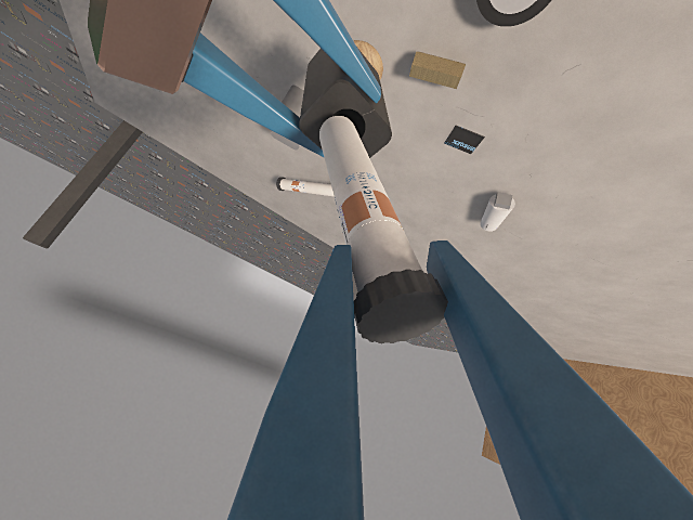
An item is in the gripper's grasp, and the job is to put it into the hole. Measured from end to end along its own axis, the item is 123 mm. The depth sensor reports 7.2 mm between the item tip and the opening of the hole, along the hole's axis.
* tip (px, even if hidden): (337, 134)
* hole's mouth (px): (346, 127)
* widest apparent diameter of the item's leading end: 34 px
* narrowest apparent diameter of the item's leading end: 32 px
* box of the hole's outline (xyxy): [328, 108, 365, 144]
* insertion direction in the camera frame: [-0.03, -0.79, 0.61]
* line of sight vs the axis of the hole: 28.3 degrees
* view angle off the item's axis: 24.5 degrees
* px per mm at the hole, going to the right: 1.7
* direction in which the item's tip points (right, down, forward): [-0.17, -0.71, 0.68]
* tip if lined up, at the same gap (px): (347, 134)
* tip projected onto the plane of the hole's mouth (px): (337, 127)

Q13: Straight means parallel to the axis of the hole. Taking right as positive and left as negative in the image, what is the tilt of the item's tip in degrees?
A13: -8.5°

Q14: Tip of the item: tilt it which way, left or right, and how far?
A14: 8.5° to the right

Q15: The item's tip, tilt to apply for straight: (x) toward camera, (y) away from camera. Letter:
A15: x

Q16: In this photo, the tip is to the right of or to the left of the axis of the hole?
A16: left

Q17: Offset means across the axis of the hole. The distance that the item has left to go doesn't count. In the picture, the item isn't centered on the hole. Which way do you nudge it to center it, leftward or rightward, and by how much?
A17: Rightward, 6 mm
